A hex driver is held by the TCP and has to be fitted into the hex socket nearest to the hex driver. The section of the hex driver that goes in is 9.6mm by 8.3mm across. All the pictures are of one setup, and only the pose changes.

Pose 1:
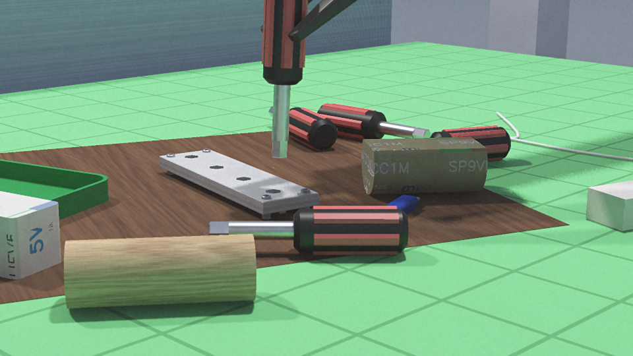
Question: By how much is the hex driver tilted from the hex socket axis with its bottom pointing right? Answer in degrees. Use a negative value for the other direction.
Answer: -2
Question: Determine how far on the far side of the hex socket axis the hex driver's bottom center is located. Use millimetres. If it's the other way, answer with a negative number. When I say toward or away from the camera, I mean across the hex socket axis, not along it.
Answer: 1.8
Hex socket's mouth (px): (273, 191)
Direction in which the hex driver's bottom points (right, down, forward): [-0.05, 0.97, 0.22]

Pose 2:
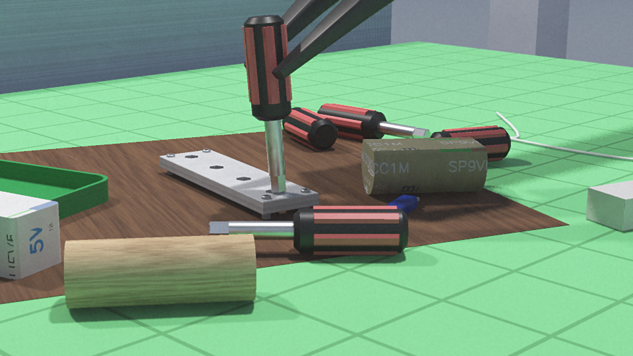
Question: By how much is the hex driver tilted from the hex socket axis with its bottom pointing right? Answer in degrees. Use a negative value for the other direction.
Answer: 5
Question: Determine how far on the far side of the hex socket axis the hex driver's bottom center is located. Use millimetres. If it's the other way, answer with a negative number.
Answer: -3.9
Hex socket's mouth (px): (273, 191)
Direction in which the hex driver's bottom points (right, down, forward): [0.08, 0.97, 0.22]

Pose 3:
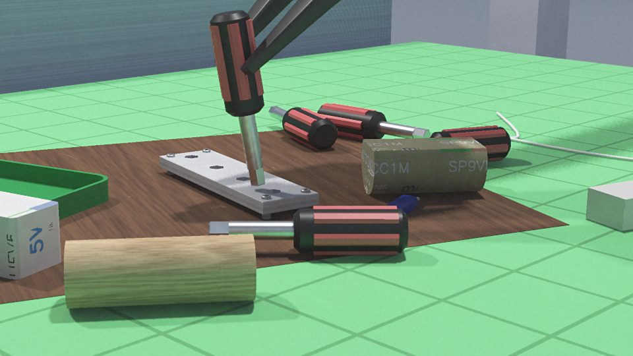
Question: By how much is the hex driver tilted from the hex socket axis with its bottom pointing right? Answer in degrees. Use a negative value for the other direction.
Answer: 9
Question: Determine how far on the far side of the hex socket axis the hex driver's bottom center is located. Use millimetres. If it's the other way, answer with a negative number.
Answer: 3.5
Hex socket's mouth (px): (273, 191)
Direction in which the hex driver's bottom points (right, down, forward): [0.15, 0.95, 0.27]

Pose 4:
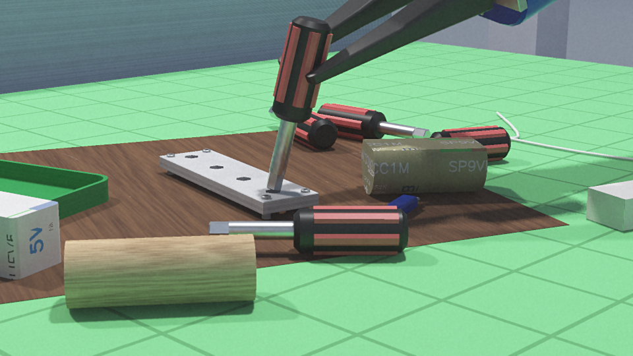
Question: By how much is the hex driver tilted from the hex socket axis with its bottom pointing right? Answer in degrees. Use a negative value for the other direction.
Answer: -13
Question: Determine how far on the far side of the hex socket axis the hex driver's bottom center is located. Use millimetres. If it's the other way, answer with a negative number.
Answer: 0.0
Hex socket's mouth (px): (273, 191)
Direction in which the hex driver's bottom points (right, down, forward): [-0.23, 0.93, 0.28]

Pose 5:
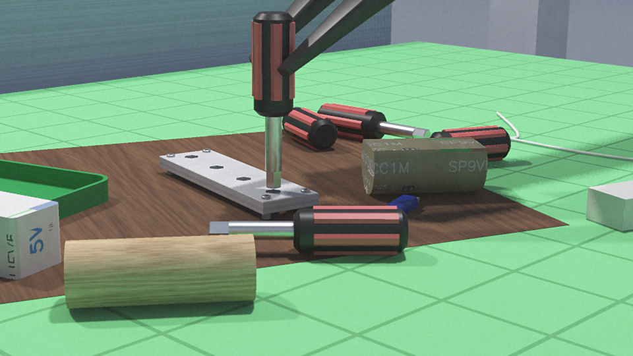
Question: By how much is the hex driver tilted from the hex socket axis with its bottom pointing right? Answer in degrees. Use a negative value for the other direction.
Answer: 0
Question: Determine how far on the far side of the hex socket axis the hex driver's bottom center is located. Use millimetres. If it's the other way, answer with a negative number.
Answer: 0.1
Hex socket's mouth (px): (273, 191)
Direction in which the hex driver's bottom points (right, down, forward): [-0.01, 0.97, 0.25]
